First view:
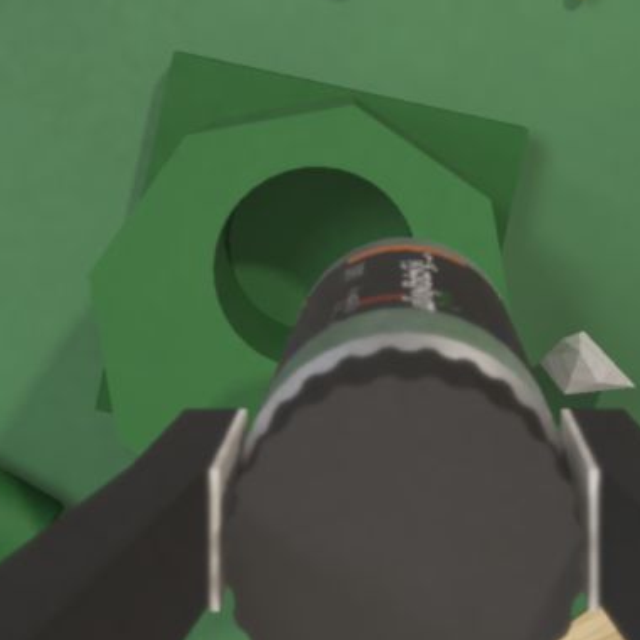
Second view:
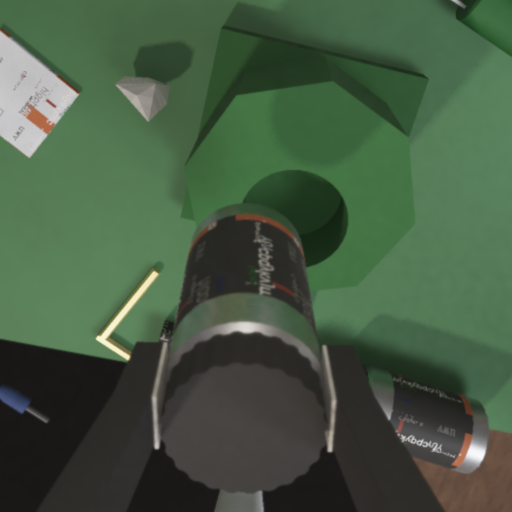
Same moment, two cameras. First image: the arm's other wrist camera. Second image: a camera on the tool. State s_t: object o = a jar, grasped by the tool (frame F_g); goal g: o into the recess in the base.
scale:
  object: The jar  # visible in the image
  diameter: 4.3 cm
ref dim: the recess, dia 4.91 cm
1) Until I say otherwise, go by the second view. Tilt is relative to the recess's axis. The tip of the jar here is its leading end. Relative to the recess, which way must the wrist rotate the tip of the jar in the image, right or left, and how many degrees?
Right, 3.4 degrees

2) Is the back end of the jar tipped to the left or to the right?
right

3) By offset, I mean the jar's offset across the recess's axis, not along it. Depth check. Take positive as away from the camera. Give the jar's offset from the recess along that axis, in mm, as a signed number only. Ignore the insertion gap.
-5.8

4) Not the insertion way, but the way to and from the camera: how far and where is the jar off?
5.8 mm too close to the camera

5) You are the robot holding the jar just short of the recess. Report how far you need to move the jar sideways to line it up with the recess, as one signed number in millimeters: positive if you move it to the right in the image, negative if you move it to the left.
+18.8 mm
